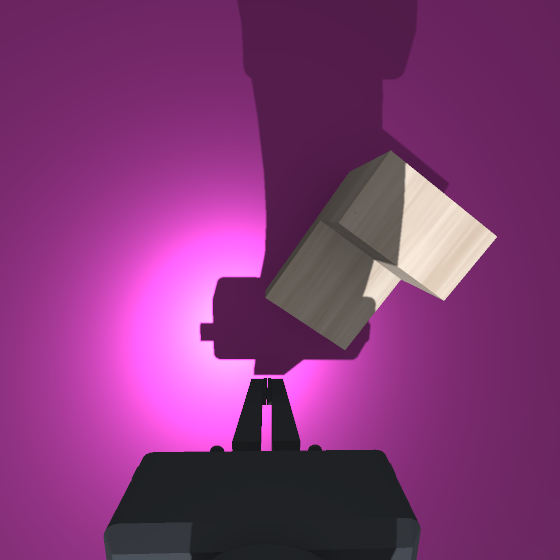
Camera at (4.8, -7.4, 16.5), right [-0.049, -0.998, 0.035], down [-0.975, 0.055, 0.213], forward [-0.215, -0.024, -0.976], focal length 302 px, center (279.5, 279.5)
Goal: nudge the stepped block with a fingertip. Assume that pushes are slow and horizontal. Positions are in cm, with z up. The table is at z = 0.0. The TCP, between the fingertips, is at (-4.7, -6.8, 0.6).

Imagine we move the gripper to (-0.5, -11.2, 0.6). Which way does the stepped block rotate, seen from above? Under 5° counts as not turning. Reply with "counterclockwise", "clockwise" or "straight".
counterclockwise

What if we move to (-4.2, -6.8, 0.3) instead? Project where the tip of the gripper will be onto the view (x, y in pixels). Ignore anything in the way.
(266, 370)
